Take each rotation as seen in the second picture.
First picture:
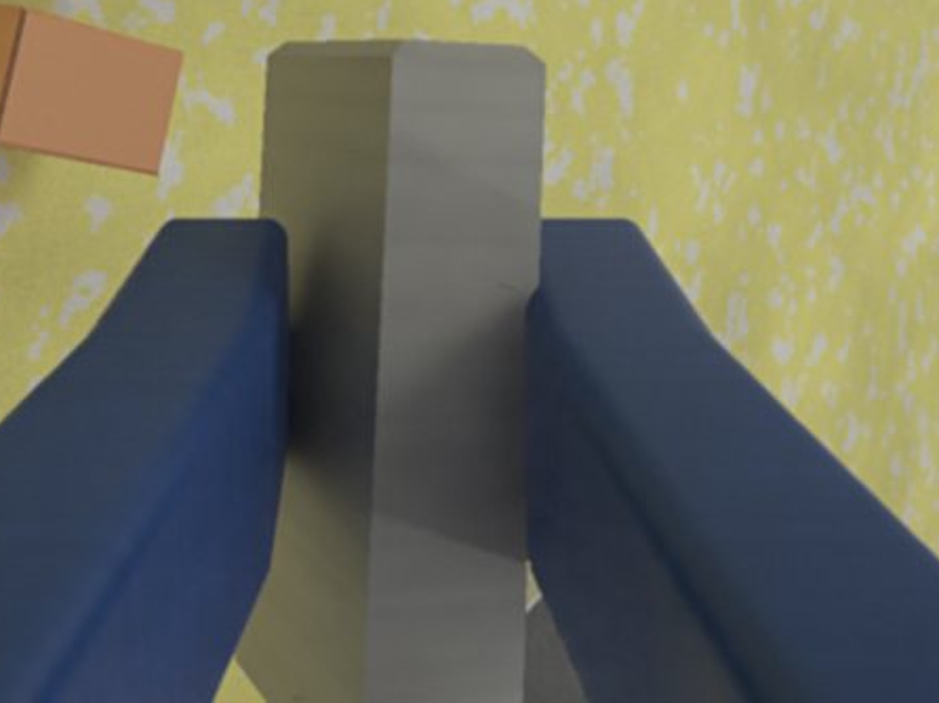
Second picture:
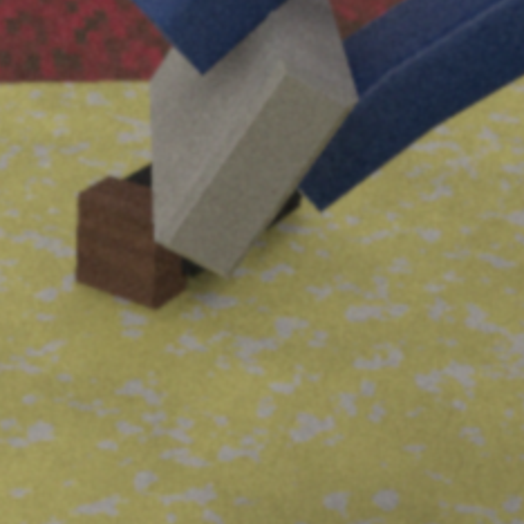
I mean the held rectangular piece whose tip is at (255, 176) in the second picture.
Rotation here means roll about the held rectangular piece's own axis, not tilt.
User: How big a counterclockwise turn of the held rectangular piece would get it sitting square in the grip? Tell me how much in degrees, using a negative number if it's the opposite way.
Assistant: -21

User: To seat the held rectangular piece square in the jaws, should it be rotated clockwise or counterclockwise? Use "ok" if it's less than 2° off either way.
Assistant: clockwise
